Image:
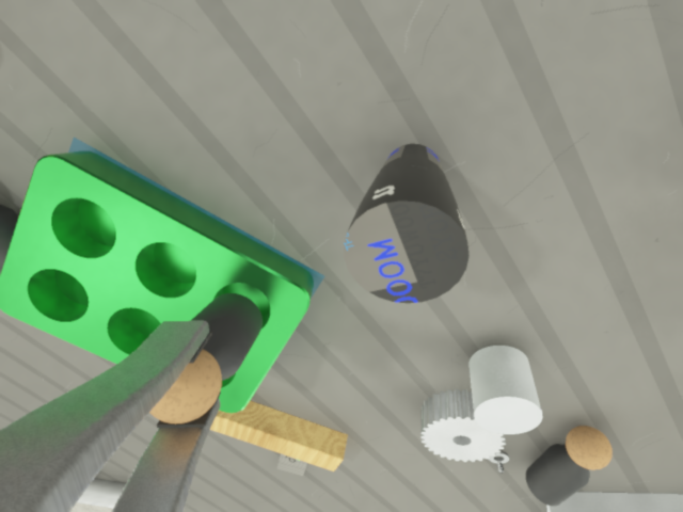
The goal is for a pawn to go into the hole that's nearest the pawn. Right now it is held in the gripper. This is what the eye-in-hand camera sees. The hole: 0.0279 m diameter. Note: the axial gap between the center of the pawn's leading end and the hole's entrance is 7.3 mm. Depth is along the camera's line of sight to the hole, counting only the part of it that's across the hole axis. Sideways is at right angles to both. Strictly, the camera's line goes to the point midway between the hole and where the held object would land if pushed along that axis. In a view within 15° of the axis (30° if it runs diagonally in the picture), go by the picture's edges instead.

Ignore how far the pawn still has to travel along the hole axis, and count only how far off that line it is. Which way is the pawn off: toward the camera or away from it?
Away from the camera, 2 mm.
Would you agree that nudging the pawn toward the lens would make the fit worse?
No
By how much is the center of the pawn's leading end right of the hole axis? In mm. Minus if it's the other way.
-1
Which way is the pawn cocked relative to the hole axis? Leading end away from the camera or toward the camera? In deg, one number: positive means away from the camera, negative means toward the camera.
6
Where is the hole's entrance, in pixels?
(241, 309)
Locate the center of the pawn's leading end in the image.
(233, 320)
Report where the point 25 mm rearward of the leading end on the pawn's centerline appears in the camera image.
(214, 344)
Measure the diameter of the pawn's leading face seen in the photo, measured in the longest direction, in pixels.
56
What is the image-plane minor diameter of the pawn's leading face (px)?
51
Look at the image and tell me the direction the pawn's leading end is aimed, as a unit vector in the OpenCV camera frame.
[0.00, -0.22, 0.98]
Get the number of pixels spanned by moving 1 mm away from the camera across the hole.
1.8
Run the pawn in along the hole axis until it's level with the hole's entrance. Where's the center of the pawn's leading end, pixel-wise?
(238, 312)
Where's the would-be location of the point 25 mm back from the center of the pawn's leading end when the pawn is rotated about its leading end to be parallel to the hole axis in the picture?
(215, 351)
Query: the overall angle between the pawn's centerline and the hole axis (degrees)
7
